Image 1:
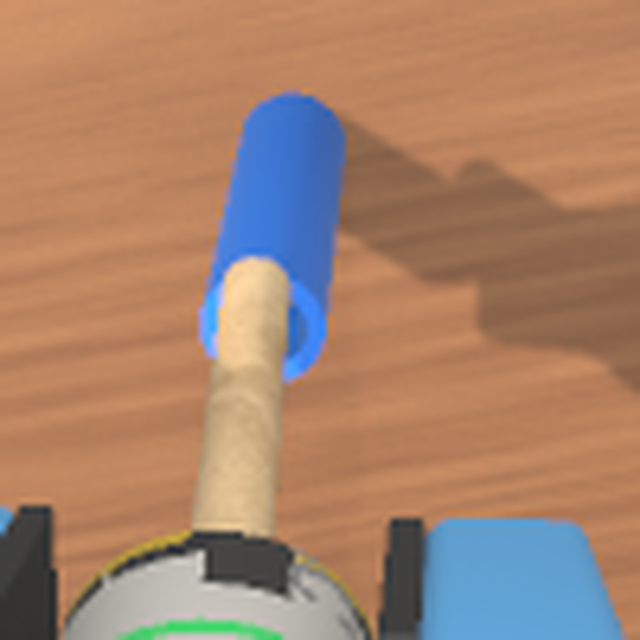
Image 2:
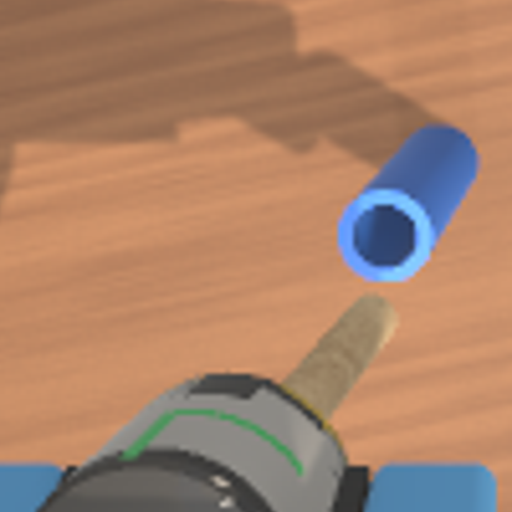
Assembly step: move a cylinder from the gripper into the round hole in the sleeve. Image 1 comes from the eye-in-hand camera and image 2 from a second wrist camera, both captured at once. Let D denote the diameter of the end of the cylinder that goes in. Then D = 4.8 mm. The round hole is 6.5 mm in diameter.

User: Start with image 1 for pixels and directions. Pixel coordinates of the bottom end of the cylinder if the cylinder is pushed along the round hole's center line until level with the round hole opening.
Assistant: [263, 248]
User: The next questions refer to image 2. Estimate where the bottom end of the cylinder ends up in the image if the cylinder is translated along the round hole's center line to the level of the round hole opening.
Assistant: [384, 299]
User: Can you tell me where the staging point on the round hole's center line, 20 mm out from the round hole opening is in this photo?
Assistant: [344, 291]
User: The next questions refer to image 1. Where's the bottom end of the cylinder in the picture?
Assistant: [256, 288]
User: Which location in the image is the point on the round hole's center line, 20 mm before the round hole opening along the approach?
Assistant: [241, 460]
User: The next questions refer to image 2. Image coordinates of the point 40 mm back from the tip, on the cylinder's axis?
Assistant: [253, 466]
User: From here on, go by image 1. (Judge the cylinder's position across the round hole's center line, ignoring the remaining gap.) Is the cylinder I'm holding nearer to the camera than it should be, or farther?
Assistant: It's nearer than it should be.
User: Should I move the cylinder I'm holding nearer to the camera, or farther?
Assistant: I should move it farther.
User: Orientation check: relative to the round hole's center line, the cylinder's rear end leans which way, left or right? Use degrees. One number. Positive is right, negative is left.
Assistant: 2
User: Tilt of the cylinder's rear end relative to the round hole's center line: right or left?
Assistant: right
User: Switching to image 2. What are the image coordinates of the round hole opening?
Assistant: [384, 236]
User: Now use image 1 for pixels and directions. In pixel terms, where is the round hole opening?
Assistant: [262, 328]
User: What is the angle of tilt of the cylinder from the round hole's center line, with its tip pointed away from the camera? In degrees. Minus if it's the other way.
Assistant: -1
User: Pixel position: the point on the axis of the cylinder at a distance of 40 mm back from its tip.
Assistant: [224, 613]
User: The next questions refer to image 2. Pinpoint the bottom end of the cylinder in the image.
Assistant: [372, 319]
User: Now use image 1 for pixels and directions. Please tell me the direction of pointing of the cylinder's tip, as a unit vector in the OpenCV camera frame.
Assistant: [-0.03, -0.55, 0.83]
